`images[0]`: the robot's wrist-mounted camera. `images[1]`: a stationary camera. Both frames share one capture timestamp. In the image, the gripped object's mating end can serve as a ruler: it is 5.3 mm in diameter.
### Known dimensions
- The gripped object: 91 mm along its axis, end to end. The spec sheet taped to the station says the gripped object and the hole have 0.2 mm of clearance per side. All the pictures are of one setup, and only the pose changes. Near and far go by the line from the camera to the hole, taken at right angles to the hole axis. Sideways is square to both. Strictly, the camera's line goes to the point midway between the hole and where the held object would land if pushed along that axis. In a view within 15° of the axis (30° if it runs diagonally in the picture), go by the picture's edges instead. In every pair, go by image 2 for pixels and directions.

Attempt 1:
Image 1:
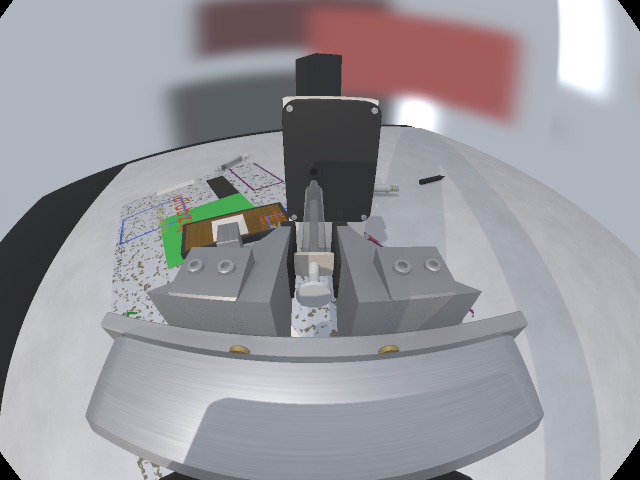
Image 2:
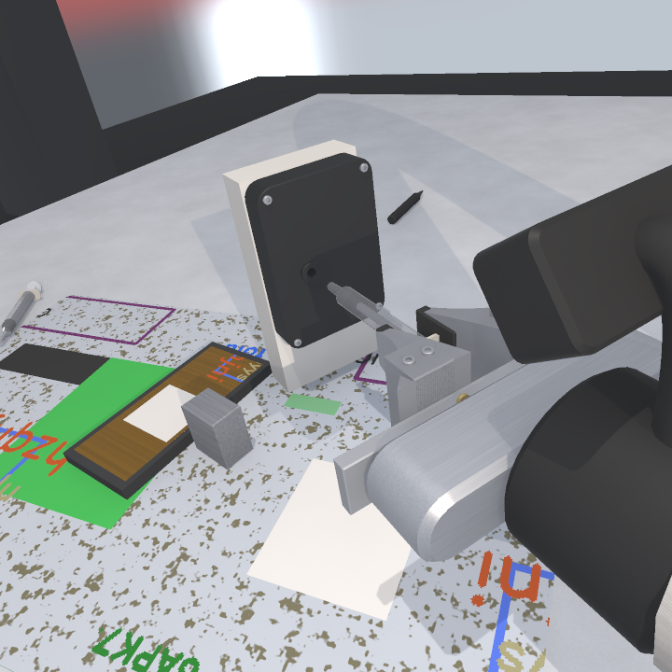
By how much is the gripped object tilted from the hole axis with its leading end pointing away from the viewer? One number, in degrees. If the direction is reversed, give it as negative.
0
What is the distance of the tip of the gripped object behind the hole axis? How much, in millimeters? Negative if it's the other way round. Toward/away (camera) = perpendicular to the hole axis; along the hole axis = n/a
0
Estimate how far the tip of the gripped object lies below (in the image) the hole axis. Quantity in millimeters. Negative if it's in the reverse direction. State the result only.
0
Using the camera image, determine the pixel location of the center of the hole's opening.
(311, 272)
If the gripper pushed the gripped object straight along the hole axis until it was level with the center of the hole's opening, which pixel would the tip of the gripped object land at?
(311, 272)
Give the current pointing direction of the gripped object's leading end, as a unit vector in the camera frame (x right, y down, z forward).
[-0.52, -0.42, 0.75]

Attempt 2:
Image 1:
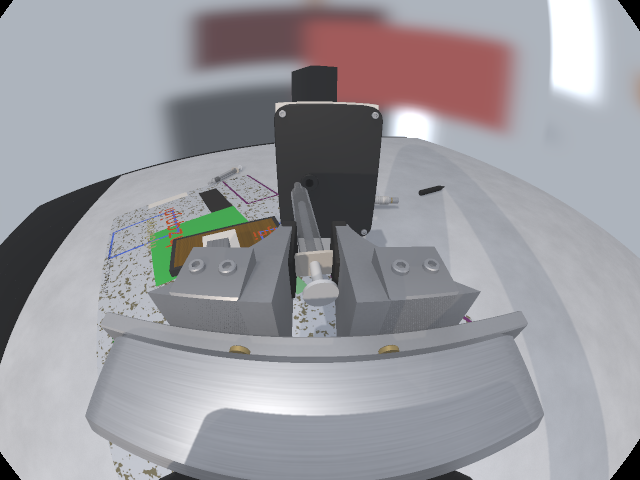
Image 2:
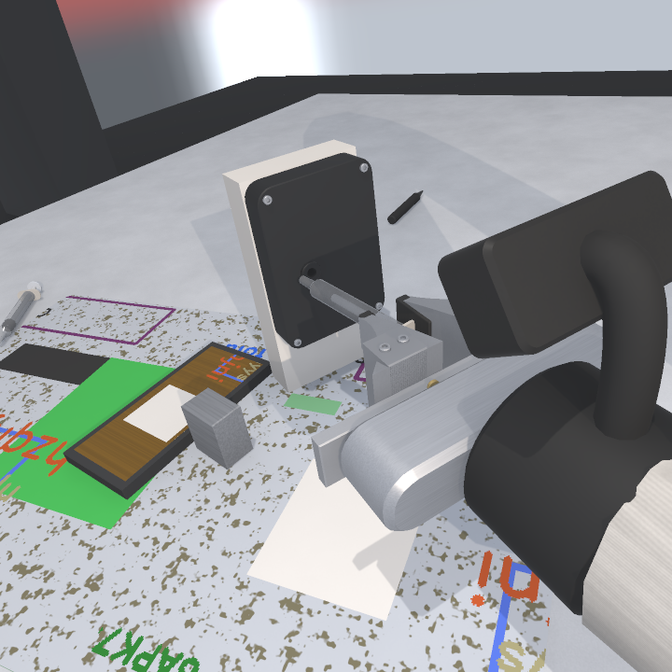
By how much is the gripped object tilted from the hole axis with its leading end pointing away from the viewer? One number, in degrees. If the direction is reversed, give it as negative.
-6
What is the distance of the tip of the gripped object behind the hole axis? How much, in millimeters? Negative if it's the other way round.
-5
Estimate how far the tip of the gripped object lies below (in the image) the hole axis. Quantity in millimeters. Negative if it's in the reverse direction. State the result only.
+6
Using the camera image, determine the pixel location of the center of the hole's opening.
(311, 272)
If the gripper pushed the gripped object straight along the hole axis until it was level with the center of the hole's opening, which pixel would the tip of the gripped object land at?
(299, 277)
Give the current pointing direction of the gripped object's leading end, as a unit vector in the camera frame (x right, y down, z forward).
[-0.62, -0.40, 0.67]

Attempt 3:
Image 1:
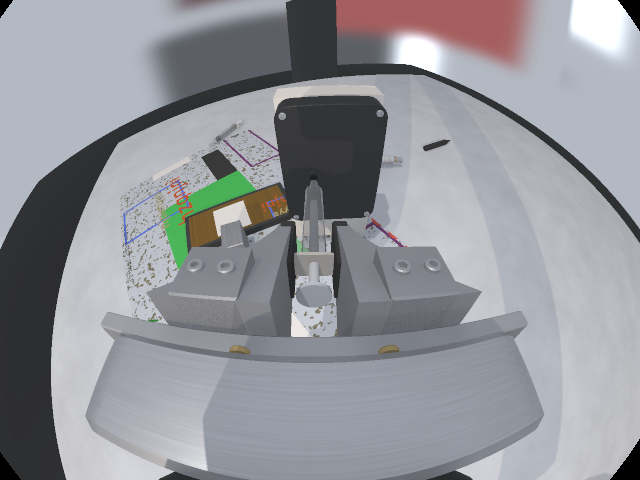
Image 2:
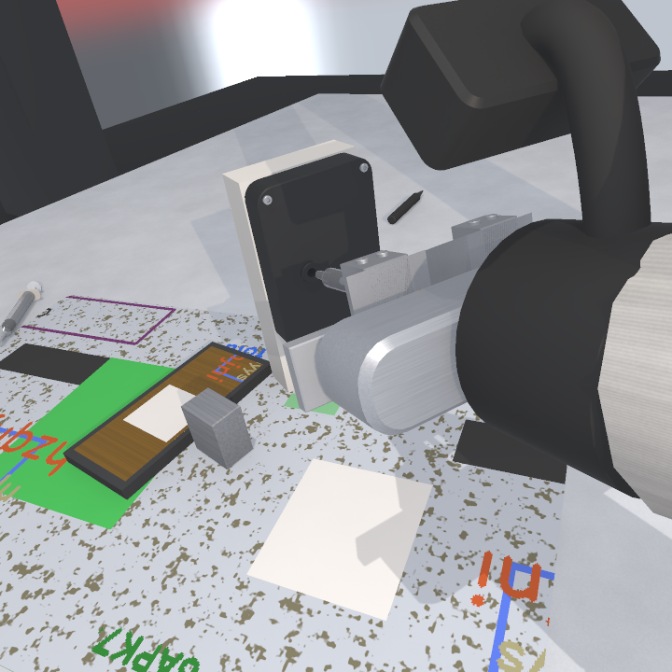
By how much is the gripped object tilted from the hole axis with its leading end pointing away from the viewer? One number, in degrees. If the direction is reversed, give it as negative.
+12
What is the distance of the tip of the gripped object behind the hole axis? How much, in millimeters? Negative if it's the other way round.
-2
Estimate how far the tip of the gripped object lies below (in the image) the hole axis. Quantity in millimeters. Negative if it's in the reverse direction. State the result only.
-1
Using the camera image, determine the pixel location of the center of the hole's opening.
(311, 272)
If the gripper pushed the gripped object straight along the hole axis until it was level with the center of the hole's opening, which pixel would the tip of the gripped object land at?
(311, 269)
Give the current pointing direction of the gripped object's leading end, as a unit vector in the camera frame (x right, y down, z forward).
[-0.46, -0.21, 0.87]
